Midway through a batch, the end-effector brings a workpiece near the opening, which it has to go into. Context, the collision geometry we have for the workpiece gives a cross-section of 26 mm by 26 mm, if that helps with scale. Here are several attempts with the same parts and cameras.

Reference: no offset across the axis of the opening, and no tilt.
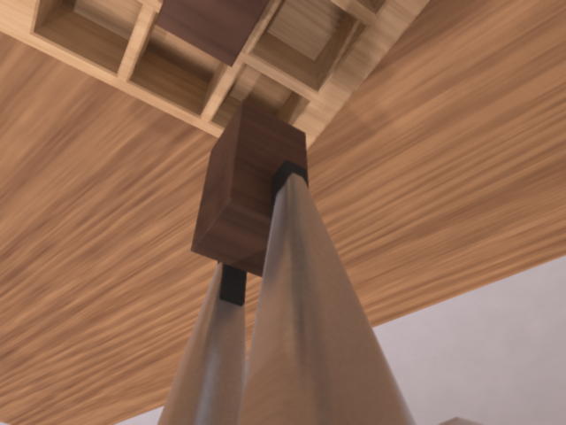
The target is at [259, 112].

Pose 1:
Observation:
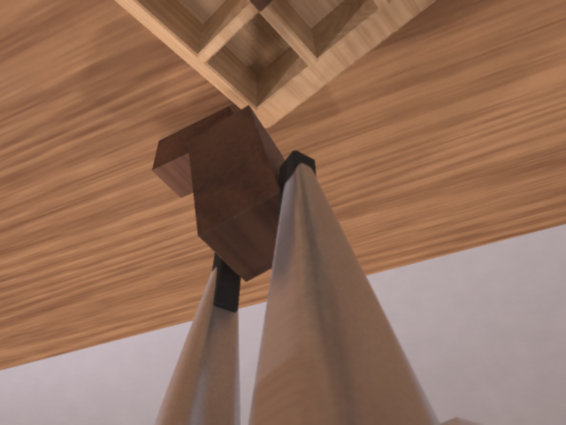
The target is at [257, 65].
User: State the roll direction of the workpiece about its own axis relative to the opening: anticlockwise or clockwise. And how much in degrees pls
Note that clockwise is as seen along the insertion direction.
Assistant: clockwise, 15 deg
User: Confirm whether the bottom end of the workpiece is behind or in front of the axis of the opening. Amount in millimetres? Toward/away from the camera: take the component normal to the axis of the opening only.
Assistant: behind, 12.8 mm
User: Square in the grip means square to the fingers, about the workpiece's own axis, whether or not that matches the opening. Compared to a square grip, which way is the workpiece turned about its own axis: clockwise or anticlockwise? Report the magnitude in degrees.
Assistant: clockwise, 31 deg
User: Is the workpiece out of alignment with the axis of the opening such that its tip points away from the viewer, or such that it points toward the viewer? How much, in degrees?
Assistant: away, 8 deg

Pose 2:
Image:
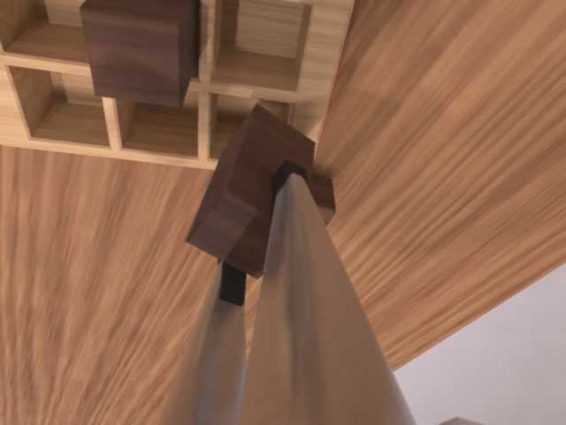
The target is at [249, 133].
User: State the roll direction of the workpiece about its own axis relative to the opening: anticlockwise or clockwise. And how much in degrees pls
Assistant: clockwise, 25 deg
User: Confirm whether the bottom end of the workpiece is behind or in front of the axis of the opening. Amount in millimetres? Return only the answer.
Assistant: behind, 0.9 mm
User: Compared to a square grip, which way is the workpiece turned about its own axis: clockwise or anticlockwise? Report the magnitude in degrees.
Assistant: clockwise, 2 deg
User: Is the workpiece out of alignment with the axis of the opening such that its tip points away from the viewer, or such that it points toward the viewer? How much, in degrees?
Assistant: away, 4 deg

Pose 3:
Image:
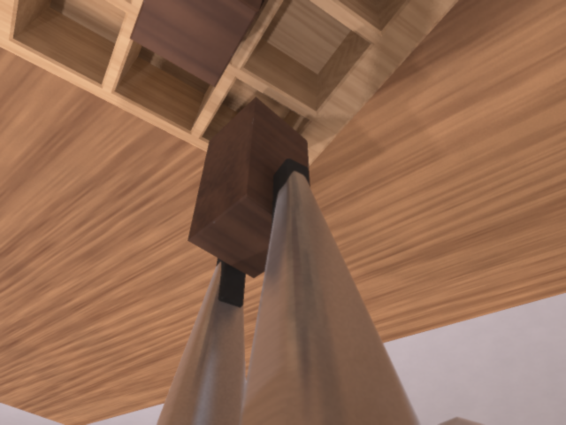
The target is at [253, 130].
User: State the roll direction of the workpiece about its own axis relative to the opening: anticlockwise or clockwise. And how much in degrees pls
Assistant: clockwise, 13 deg
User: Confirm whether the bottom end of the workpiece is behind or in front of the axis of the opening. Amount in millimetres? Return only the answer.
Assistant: behind, 1.0 mm
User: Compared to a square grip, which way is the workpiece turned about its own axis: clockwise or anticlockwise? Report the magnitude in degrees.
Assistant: clockwise, 13 deg
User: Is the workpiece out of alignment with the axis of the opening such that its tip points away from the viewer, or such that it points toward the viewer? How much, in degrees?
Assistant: away, 2 deg

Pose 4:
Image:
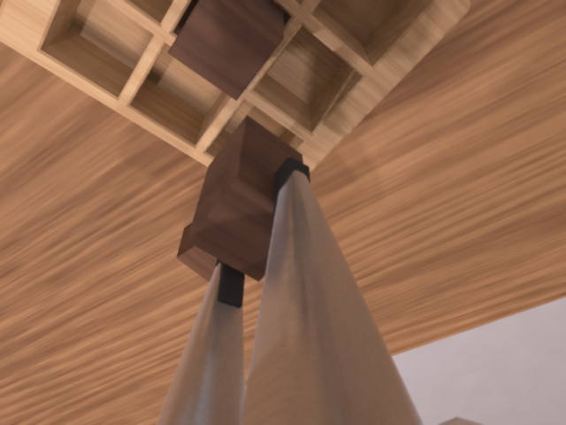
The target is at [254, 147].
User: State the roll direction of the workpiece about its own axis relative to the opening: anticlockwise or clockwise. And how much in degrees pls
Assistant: 0 deg
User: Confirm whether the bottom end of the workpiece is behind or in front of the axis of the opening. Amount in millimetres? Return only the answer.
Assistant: in front, 3.7 mm
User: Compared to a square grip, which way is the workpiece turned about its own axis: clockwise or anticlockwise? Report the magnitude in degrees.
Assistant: clockwise, 5 deg
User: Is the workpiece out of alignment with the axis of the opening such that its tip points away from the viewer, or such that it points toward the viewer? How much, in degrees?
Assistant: away, 7 deg

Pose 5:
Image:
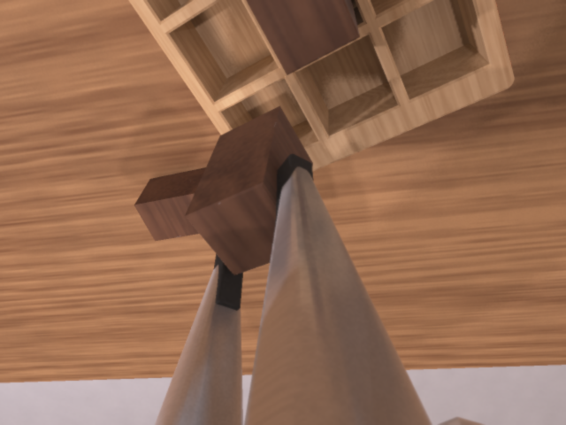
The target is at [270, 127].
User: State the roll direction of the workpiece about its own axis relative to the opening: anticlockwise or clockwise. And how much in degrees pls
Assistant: 0 deg
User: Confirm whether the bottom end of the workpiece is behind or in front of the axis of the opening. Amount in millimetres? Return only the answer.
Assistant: in front, 0.4 mm
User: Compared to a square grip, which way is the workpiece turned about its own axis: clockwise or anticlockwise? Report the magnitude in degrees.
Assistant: clockwise, 28 deg
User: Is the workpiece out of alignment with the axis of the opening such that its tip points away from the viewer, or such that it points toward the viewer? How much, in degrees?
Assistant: 0 deg

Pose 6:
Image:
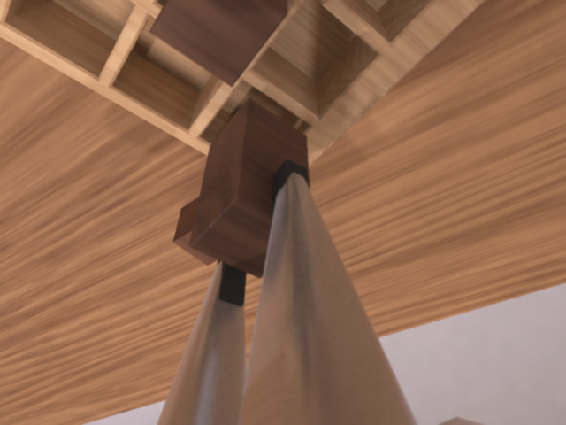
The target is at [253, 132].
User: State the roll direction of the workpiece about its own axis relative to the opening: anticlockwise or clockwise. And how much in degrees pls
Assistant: 0 deg
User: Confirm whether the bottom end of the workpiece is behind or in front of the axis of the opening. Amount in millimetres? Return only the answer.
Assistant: behind, 1.2 mm
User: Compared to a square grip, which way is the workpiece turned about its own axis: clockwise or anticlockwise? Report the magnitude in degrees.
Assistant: clockwise, 6 deg
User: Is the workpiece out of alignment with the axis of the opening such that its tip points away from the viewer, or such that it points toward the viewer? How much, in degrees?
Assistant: 0 deg

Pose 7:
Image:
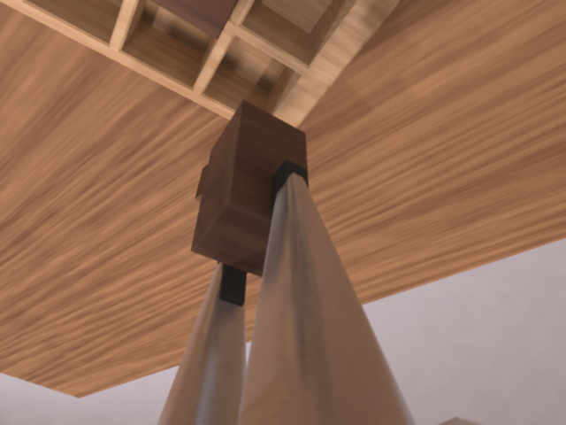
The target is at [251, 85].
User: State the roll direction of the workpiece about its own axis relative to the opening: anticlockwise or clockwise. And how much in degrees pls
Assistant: 0 deg
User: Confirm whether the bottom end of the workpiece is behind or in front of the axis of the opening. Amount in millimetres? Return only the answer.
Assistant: behind, 4.9 mm
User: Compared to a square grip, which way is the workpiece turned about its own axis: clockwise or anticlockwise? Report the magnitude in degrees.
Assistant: 0 deg
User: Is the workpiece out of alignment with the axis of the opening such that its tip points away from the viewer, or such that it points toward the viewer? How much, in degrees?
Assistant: away, 4 deg
